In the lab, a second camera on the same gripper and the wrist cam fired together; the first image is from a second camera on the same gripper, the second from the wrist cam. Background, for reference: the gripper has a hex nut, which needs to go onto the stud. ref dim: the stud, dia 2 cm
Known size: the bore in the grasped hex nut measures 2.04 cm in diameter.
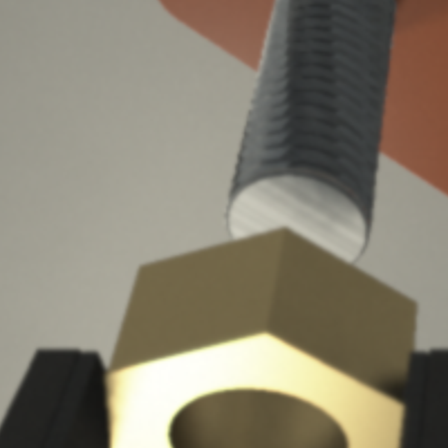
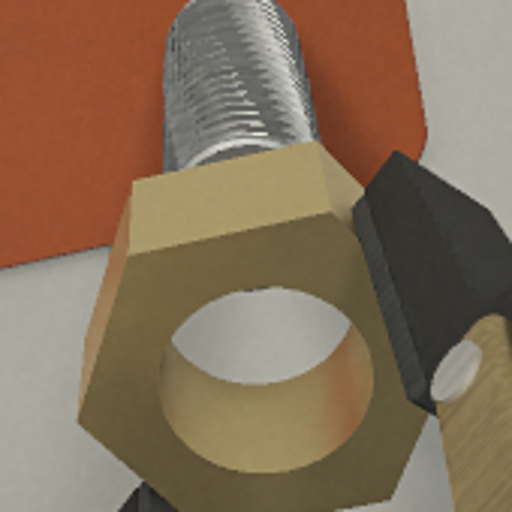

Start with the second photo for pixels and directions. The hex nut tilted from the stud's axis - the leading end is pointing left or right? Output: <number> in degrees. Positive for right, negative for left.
0

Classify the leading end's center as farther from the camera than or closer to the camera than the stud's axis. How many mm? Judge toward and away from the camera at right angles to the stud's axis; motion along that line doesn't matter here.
0.0 mm
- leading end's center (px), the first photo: (278, 335)
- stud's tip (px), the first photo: (297, 229)
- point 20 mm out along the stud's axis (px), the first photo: (278, 336)
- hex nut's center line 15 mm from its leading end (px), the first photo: (261, 431)
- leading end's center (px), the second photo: (257, 299)
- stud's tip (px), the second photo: (248, 219)
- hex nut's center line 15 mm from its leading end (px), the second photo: (264, 373)
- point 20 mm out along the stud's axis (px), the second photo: (256, 301)
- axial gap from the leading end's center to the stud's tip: 19.8 mm
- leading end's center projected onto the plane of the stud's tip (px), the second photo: (249, 218)
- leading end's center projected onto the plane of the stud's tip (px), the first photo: (297, 228)
